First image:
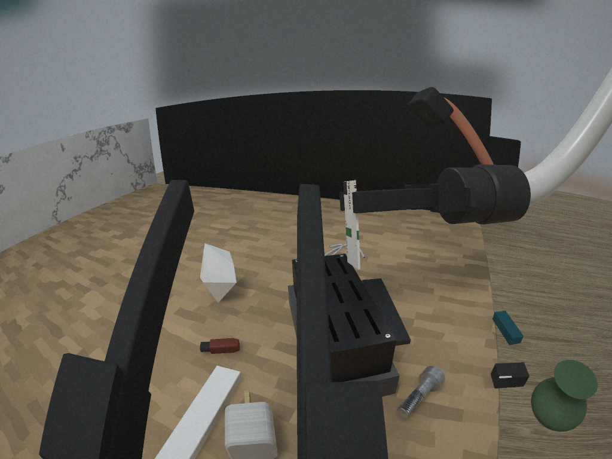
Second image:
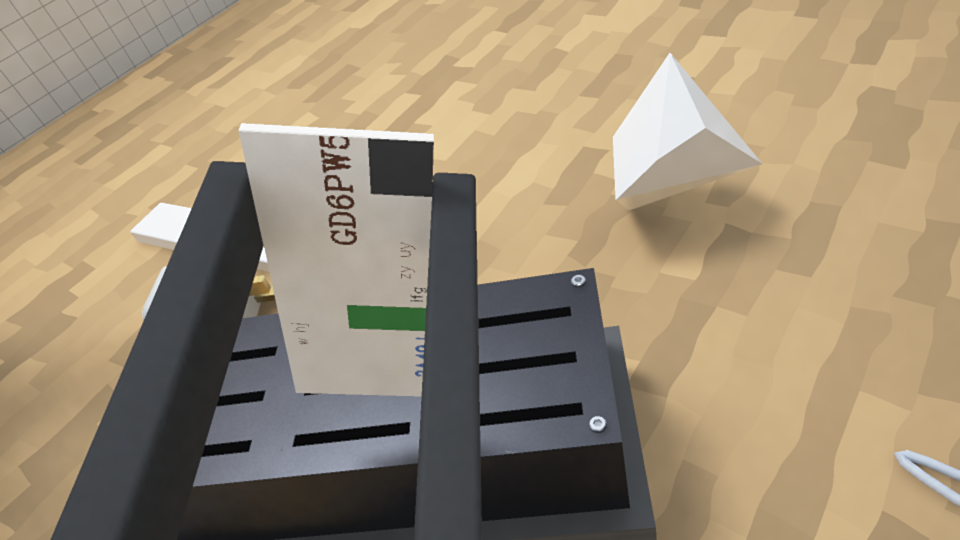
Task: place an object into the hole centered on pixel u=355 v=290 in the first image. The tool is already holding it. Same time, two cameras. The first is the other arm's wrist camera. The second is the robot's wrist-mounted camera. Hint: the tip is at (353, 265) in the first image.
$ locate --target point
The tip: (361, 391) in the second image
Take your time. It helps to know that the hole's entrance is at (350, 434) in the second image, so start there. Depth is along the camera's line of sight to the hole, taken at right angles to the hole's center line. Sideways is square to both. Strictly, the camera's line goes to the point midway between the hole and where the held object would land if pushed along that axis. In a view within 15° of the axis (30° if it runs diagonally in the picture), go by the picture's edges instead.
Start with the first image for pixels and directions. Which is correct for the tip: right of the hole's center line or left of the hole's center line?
Left
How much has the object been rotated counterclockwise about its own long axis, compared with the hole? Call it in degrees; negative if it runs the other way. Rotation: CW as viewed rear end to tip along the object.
1
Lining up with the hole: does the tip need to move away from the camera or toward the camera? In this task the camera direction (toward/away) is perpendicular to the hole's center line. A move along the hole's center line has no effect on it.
Toward
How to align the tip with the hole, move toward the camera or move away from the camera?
Toward
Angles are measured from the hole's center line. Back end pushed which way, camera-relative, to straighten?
Toward the camera.
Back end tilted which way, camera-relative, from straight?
Away from the camera.
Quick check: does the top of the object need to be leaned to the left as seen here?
No.
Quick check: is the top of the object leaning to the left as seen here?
Yes.
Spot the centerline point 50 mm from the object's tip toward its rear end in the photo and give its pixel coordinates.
(351, 214)
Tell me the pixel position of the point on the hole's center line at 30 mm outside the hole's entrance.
(356, 263)
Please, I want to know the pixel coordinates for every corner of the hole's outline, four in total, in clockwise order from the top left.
(348, 280), (351, 280), (362, 300), (358, 300)
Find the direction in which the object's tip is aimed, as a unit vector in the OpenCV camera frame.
[0.07, 0.99, 0.12]
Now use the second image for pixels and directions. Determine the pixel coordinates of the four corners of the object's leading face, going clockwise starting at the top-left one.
(297, 386), (425, 390), (425, 397), (296, 393)
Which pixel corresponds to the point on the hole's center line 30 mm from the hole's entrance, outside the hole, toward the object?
(310, 374)
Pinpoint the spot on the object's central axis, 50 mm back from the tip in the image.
(349, 257)
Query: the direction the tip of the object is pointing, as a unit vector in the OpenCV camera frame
[-0.08, 0.69, 0.72]
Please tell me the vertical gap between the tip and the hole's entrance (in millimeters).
21 mm
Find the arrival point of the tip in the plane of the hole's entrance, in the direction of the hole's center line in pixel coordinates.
(386, 433)
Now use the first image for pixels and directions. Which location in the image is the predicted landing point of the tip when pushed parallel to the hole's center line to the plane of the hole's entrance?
(352, 284)
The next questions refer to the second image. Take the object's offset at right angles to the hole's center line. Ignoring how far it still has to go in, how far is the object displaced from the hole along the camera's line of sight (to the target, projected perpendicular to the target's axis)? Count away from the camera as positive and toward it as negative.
-7 mm
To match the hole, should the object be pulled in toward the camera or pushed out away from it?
Pushed out
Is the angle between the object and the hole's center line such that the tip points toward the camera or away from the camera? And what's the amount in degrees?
Away, 10°
